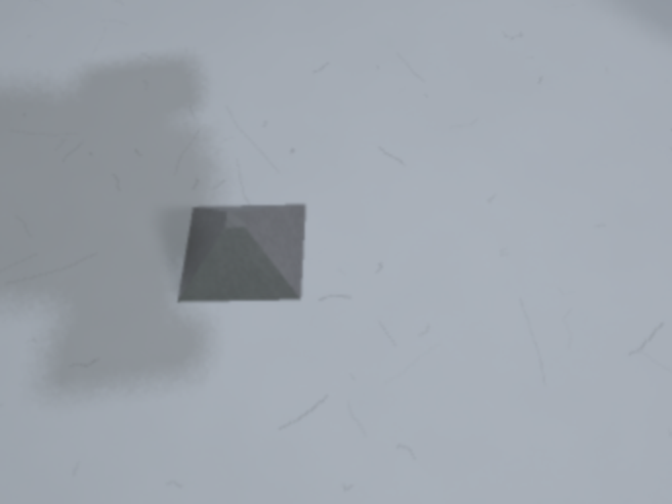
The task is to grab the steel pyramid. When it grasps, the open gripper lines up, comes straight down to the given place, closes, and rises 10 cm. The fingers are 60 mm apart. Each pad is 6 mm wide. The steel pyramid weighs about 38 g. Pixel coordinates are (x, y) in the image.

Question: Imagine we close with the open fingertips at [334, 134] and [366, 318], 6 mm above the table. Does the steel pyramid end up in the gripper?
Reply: No
